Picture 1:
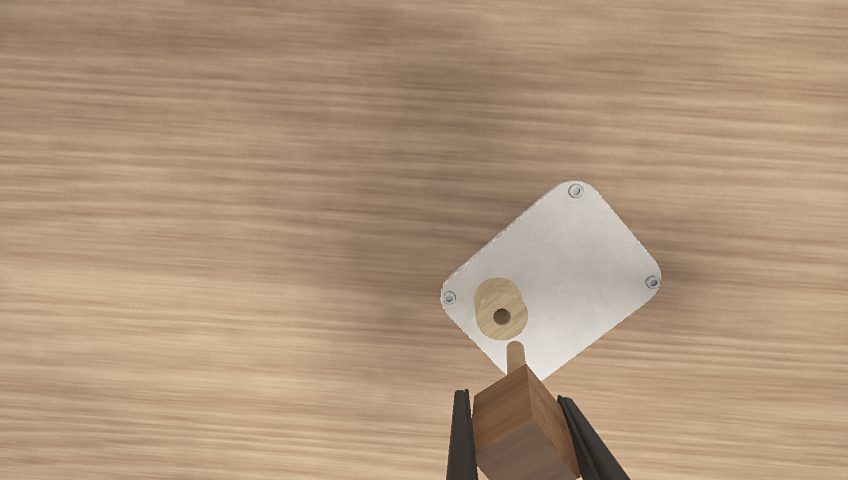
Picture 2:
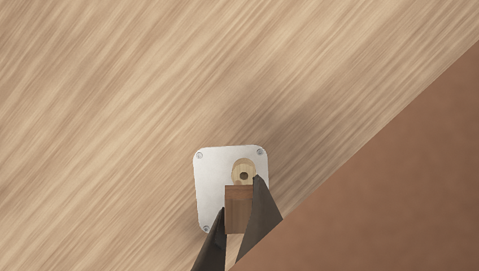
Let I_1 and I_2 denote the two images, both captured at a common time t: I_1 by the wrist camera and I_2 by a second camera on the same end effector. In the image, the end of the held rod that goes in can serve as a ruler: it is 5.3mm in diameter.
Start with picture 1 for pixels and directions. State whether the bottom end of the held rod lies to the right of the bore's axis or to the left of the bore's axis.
right
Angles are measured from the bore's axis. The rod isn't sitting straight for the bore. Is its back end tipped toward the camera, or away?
Toward
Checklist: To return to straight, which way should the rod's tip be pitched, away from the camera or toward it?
The tip should be pitched 2.1° toward the camera.
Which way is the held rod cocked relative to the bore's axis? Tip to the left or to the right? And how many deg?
5.9 degrees right
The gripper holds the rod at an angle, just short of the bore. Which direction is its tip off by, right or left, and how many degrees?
Right, 5.9 degrees
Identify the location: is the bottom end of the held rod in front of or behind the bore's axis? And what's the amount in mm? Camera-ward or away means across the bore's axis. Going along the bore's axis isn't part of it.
4 mm behind
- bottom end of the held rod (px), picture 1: (515, 348)
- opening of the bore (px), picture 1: (502, 317)
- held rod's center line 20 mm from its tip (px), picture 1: (518, 386)
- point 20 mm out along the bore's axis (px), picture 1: (510, 346)
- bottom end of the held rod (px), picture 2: (237, 184)
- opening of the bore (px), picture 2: (243, 176)
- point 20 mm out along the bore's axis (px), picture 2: (243, 187)
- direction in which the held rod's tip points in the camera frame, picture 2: [-0.09, -0.09, 0.99]
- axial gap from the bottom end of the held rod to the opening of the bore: 16 mm
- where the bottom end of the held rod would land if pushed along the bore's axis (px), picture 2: (238, 175)
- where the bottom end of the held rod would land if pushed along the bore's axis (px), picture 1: (508, 325)
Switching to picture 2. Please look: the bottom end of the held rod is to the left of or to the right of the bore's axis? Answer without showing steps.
left
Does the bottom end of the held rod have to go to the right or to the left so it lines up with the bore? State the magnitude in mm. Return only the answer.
4 mm right
